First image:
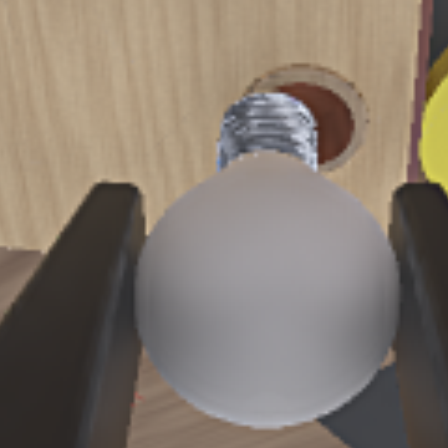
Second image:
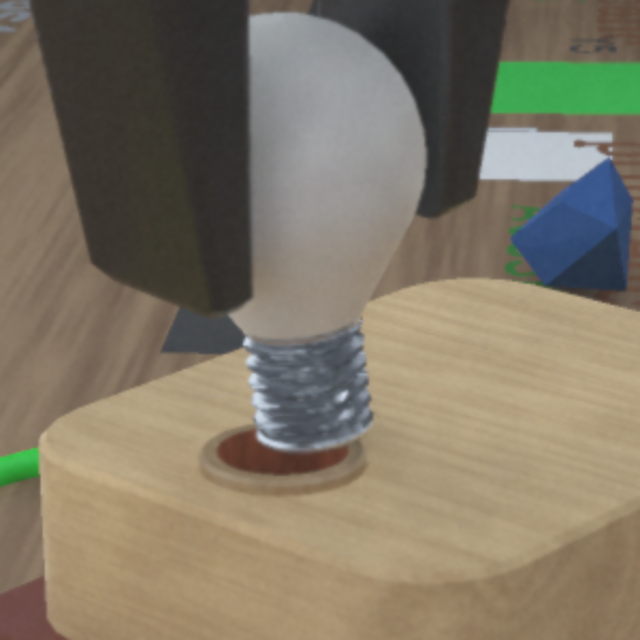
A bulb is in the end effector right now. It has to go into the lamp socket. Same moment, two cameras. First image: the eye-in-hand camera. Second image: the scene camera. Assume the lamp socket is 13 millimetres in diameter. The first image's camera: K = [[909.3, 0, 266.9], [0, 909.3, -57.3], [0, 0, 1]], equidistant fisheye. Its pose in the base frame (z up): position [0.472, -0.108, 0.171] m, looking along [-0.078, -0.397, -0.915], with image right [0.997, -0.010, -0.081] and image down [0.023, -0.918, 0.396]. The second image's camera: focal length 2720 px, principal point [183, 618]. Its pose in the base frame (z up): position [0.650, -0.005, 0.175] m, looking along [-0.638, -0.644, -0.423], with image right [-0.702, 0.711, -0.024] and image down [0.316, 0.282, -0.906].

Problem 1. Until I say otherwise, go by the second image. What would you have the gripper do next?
Swing the bulb's rear end 6° right, pivoting on its leading end. Shift the bulb 3.2 mm left and 3.0 mm closer to the camera. Then push it straight in.
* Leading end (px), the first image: [267, 126]
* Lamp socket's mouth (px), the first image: [302, 126]
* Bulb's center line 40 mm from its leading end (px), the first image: [267, 395]
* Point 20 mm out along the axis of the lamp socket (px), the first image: [293, 231]
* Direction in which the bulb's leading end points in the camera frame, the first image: [0.00, -0.47, 0.88]
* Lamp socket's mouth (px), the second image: [282, 450]
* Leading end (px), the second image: [315, 431]
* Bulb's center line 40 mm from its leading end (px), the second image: [265, 31]
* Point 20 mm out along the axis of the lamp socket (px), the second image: [280, 253]
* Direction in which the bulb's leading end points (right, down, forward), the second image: [0.14, 0.90, 0.42]
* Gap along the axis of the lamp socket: 0.8 mm
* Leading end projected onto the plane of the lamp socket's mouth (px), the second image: [315, 439]
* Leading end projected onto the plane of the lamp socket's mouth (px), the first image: [267, 122]
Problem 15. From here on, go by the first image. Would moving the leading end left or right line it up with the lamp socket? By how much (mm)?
Right, 4.4 mm
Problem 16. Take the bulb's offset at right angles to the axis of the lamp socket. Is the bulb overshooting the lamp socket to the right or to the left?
left
